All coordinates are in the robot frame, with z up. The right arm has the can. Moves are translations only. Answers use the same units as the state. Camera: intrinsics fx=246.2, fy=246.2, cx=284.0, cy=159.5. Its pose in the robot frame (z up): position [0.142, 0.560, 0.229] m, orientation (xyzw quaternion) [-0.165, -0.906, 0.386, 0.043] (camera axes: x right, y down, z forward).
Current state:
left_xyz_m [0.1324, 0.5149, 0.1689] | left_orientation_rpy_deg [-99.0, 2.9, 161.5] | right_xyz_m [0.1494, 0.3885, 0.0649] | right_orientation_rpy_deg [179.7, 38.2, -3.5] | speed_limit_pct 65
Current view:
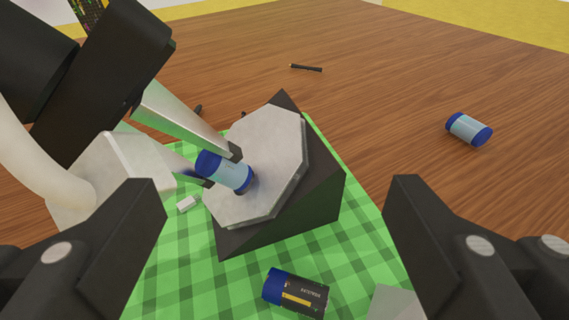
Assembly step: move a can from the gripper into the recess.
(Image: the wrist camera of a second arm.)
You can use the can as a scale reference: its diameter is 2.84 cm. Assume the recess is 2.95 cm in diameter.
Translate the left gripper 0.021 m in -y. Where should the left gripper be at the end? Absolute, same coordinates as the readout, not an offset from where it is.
[0.1324, 0.4939, 0.1689]
